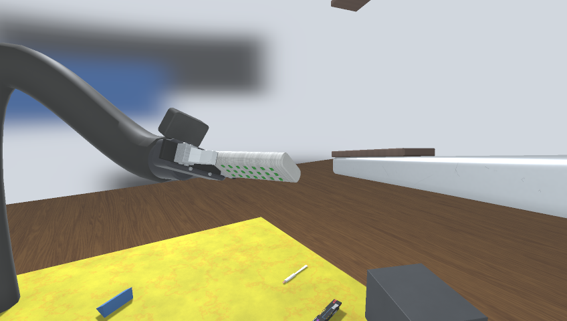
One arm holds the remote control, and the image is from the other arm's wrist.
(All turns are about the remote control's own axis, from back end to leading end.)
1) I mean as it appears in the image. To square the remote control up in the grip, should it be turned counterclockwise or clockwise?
counterclockwise
